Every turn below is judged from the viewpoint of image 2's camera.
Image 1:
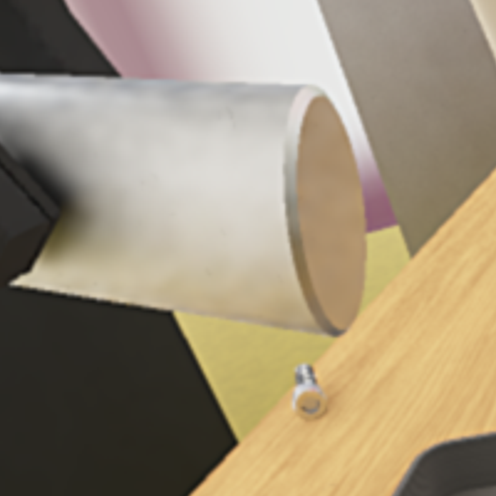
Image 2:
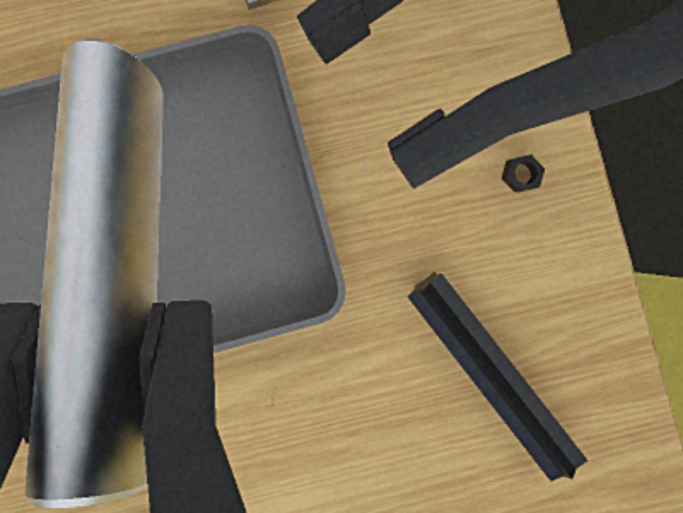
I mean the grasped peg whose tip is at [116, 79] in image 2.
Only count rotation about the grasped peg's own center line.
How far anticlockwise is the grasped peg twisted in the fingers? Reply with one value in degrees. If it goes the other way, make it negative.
+6
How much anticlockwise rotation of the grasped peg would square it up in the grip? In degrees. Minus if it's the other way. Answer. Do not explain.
-6
